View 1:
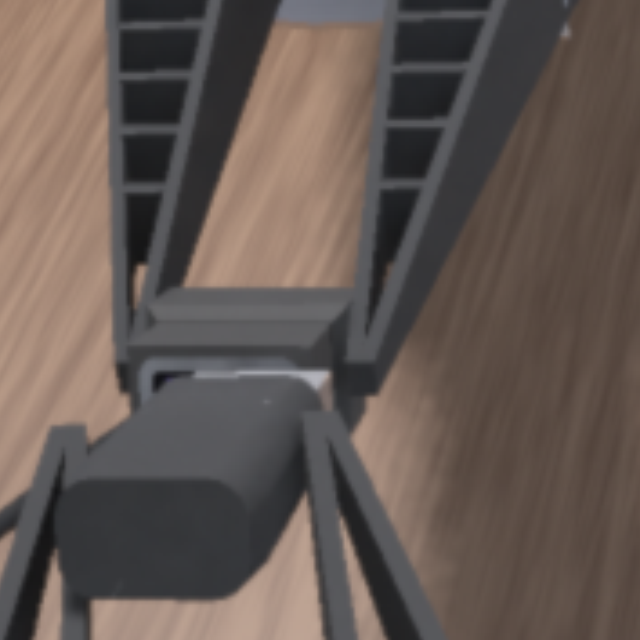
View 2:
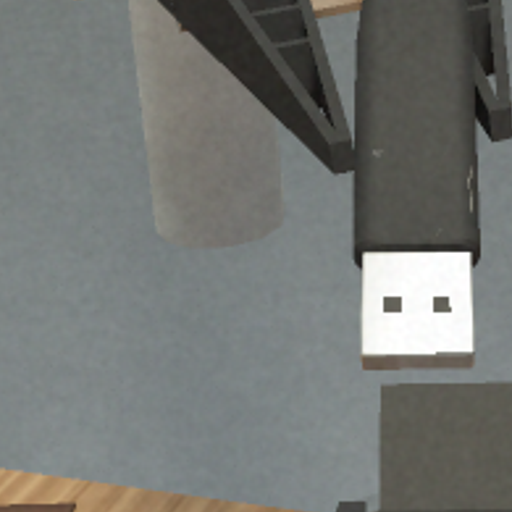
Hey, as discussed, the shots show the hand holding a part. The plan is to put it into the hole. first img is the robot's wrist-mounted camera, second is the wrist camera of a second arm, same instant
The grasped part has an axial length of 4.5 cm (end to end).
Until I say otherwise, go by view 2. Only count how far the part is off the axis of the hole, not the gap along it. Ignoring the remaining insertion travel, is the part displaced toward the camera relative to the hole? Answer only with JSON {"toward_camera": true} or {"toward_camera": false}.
{"toward_camera": true}
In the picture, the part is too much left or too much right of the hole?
Too much left
